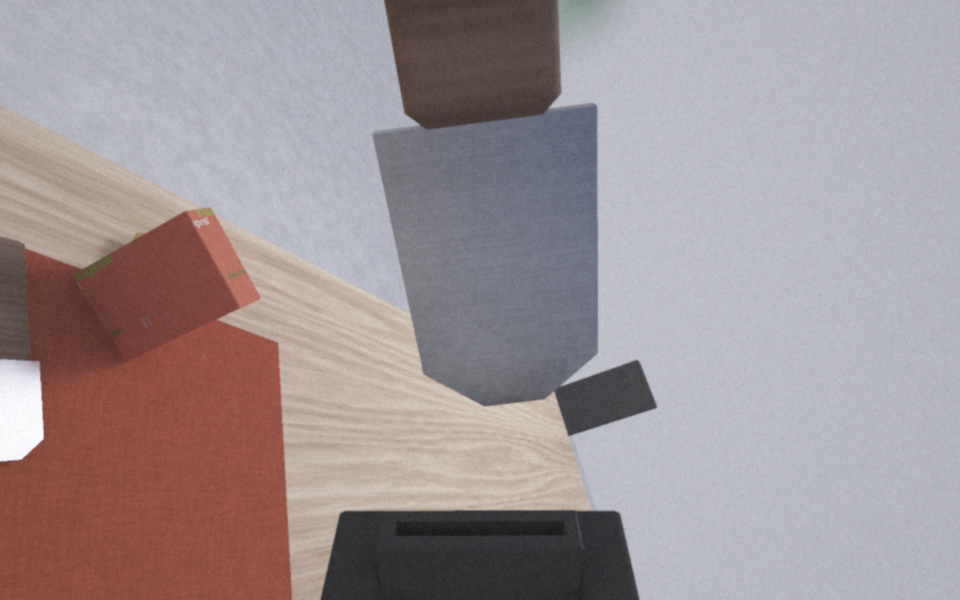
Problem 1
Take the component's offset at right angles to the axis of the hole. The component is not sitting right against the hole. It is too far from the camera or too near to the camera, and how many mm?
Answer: Too far from the camera, by 10.1 mm.
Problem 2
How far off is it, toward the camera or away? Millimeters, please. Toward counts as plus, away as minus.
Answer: -10.1 mm
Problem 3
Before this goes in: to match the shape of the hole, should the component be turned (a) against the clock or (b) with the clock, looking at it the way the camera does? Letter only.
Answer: b
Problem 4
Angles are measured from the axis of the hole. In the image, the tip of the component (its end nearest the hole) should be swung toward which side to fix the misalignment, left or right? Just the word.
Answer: left
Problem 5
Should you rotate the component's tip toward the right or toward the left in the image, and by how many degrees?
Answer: Toward the left, 7°
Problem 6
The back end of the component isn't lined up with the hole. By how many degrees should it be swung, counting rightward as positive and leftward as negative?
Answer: +7°
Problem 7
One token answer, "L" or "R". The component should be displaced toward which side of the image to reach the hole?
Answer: L
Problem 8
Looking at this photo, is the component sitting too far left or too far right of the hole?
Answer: It's sitting too far right.
